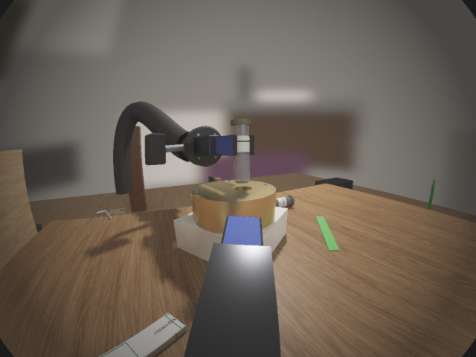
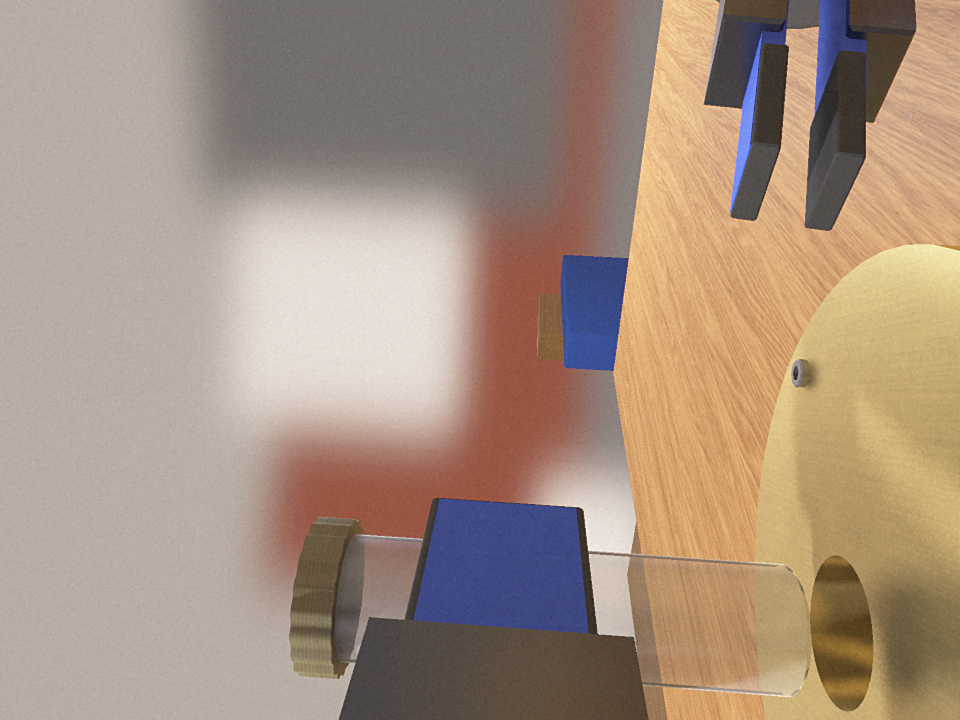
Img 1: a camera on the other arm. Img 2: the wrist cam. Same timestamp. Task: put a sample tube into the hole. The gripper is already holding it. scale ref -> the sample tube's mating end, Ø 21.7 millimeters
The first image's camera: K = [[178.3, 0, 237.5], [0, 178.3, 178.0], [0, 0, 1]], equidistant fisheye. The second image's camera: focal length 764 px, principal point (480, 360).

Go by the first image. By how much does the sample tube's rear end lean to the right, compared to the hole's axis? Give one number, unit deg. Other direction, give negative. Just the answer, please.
0
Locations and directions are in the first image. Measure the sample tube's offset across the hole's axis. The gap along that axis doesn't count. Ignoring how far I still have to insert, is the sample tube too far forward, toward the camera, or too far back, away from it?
It's too far back.
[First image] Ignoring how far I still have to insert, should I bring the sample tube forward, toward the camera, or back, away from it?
I should bring it forward.
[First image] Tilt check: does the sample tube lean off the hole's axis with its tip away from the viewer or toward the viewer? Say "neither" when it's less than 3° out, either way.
neither
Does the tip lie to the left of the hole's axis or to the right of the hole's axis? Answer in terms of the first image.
left
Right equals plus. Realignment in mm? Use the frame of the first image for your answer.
1.2 mm
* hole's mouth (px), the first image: (242, 188)
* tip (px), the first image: (241, 181)
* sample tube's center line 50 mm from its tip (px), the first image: (241, 145)
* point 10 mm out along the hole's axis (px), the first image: (242, 181)
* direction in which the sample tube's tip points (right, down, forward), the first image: [0.02, 0.98, 0.19]
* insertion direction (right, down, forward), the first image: [0.02, 0.98, 0.19]
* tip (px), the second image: (789, 629)
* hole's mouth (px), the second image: (838, 631)
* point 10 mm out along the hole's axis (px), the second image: (780, 626)
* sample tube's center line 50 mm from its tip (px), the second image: (500, 607)
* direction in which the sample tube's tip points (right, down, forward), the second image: [1.00, 0.06, -0.05]
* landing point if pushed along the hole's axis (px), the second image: (842, 633)
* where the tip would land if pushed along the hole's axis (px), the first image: (241, 188)
